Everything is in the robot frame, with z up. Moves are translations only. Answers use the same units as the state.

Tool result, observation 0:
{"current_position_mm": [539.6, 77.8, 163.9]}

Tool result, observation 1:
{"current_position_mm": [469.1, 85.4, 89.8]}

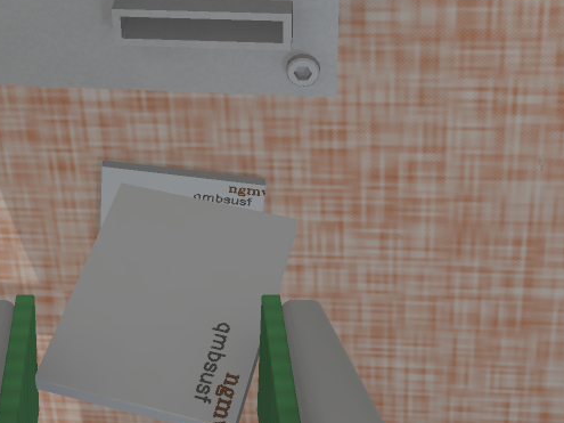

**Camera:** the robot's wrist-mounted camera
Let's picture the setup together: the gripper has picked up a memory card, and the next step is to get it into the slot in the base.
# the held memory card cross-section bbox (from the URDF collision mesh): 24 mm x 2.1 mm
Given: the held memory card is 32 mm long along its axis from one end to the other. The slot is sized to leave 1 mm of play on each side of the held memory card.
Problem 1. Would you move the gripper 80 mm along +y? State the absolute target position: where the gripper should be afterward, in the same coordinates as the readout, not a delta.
[469.1, 165.4, 89.8]
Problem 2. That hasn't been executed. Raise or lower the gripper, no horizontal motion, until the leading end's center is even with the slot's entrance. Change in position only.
[0.0, 0.0, -42.2]
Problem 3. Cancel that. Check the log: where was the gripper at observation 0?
[539.6, 77.8, 163.9]
